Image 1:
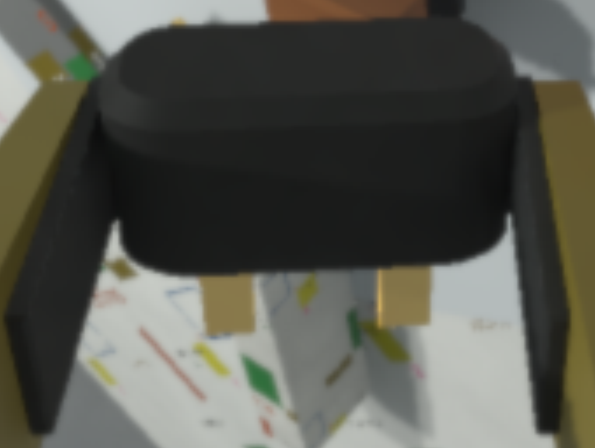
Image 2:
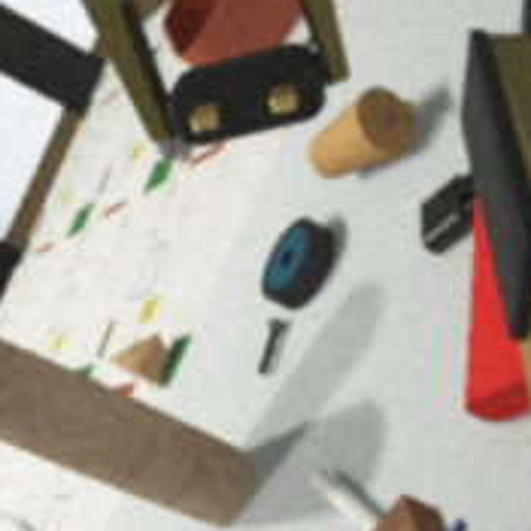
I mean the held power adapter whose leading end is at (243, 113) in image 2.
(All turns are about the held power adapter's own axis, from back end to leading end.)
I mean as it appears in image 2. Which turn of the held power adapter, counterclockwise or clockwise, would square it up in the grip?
counterclockwise
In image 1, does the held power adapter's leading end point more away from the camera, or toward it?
away
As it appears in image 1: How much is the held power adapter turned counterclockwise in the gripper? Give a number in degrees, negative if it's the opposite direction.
+4.9
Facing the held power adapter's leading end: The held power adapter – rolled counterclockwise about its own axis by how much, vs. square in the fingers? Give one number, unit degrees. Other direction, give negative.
-4.9
